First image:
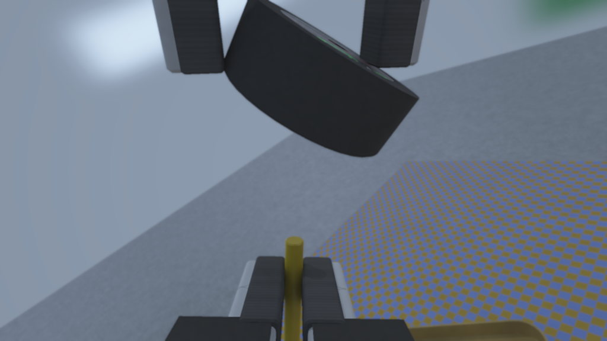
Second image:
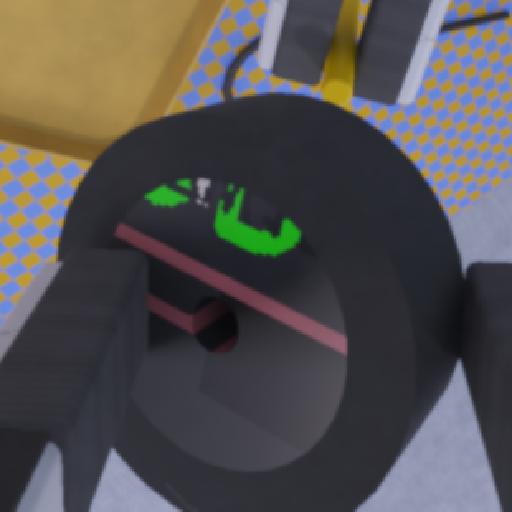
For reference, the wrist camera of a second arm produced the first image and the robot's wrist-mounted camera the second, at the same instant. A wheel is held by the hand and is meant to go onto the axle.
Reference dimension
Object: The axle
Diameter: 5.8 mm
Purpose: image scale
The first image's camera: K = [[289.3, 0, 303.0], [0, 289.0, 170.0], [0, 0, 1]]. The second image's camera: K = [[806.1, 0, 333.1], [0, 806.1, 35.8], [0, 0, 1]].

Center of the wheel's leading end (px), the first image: [305, 105]
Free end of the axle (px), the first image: [294, 240]
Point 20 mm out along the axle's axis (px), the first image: [296, 179]
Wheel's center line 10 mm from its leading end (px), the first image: [322, 74]
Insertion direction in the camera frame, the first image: [-0.03, 0.96, 0.27]
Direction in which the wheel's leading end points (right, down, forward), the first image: [-0.48, 0.76, 0.44]
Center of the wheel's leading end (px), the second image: [291, 272]
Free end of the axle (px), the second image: [336, 93]
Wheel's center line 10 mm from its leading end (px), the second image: [253, 299]
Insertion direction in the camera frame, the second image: [0.07, -0.43, 0.90]
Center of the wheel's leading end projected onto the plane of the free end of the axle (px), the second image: [317, 117]
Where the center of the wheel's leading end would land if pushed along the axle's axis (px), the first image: [300, 231]

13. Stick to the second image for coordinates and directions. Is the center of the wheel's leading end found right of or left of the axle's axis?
Left

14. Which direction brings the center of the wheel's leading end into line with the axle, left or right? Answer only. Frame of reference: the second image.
Right

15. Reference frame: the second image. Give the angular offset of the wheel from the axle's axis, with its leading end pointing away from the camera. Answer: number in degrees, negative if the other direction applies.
17

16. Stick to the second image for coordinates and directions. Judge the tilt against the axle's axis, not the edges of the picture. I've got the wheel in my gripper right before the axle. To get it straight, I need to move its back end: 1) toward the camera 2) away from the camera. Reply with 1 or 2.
2

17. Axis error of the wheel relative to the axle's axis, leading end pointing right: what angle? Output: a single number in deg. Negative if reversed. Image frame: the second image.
25

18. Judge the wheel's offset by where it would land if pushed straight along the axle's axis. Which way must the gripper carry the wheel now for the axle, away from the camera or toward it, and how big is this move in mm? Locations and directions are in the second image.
Toward the camera, 5.7 mm.

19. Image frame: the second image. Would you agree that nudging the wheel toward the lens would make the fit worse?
No

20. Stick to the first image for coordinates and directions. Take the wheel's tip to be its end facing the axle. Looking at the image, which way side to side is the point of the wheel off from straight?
Left

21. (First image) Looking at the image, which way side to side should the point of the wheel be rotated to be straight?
Right

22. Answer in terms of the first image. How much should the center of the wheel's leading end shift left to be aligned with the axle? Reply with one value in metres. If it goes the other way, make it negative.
0.0019

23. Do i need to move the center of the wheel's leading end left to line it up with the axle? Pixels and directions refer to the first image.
Yes
